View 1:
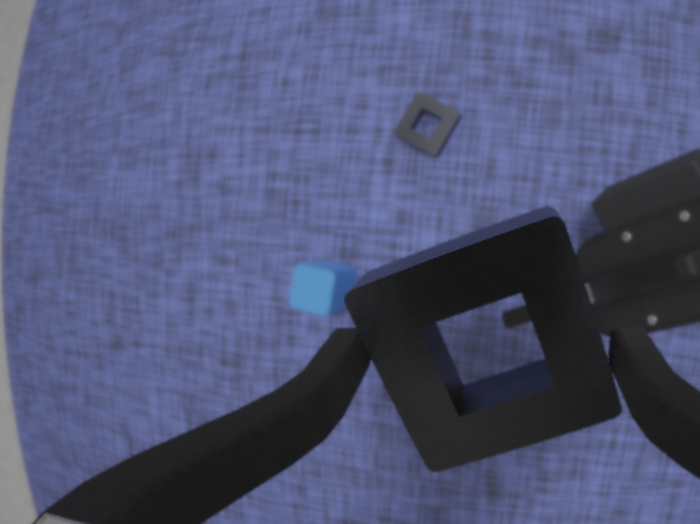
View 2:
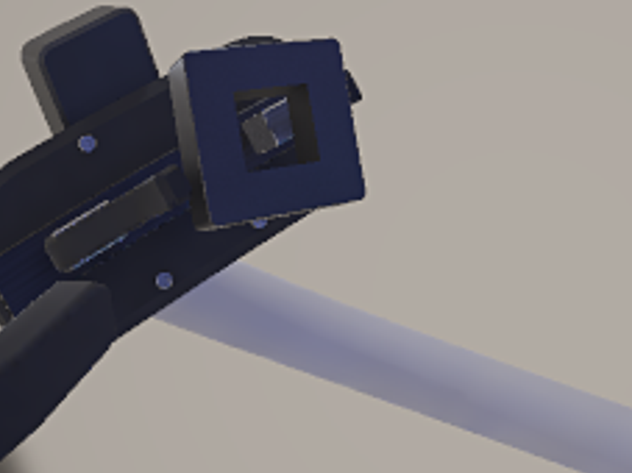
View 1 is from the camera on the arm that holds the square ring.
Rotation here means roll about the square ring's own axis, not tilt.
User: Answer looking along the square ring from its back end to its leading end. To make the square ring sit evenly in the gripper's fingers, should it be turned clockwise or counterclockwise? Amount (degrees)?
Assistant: Clockwise, 20°
